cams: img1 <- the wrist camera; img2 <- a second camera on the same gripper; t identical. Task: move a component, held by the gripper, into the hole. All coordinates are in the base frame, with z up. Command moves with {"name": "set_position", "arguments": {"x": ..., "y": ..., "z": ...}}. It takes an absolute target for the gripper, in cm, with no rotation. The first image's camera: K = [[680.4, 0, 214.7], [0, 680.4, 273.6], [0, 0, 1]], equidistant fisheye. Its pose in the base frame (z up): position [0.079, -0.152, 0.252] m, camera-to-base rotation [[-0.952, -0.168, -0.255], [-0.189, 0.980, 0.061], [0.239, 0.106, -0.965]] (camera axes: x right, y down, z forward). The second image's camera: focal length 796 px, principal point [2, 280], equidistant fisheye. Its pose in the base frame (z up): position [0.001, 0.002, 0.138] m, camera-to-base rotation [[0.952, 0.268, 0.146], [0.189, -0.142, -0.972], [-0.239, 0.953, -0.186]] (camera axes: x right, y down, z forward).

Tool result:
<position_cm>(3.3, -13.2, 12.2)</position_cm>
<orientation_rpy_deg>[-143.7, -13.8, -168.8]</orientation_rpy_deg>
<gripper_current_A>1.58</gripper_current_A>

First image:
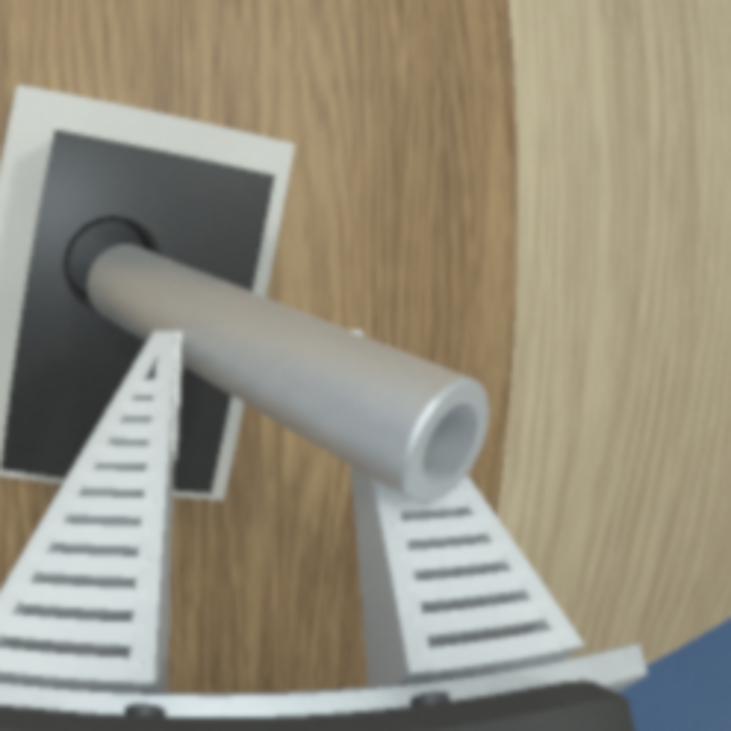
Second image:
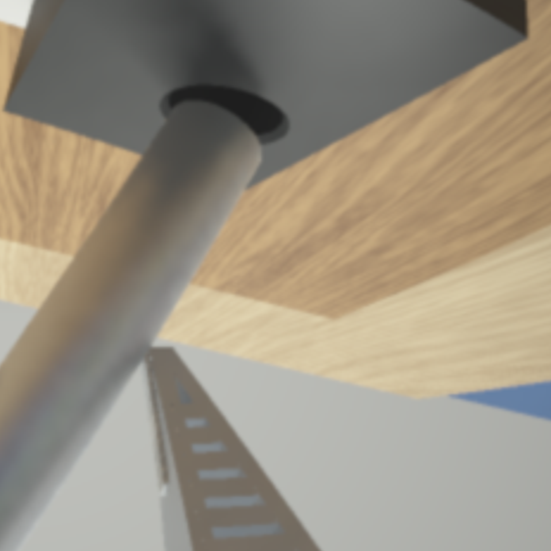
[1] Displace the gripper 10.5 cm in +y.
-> {"name": "set_position", "arguments": {"x": 3.3, "y": -2.7, "z": 12.2}}

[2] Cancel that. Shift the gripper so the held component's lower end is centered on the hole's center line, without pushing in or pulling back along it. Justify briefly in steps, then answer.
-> Now at (3.3, -13.2, 12.2)
Move by (0.3, -0.3, 0.0)
x: 3.3 + 0.3 = 3.6
y: -13.2 - 0.3 = -13.5
z: 12.2 + 0.0 = 12.2
So: {"name": "set_position", "arguments": {"x": 3.6, "y": -13.5, "z": 12.2}}
